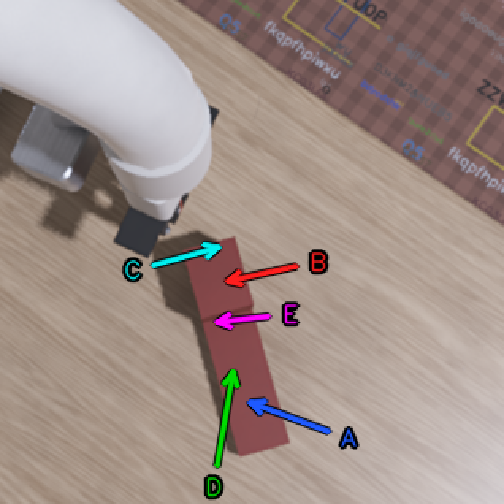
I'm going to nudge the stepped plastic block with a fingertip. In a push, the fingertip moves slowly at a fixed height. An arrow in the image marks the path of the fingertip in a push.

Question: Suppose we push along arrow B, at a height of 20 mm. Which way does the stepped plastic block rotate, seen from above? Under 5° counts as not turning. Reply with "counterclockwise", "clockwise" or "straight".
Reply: counterclockwise
